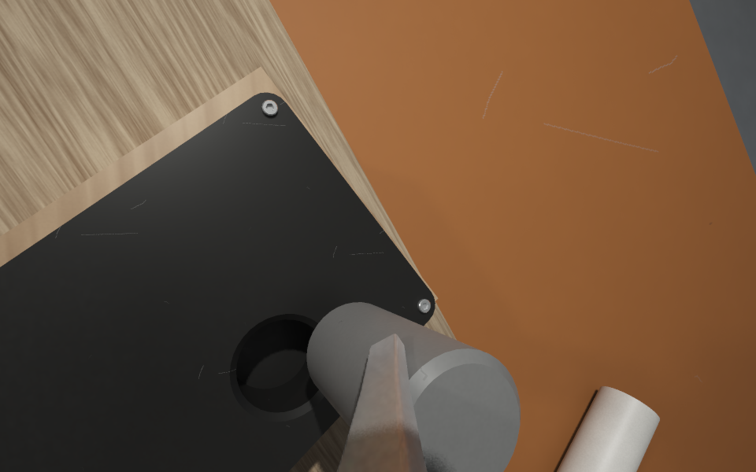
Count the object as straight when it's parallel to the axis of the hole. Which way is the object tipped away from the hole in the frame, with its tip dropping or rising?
rising
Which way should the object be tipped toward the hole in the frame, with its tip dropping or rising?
dropping
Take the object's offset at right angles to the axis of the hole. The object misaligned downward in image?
No
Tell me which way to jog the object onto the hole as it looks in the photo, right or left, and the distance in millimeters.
Left, 15 millimeters
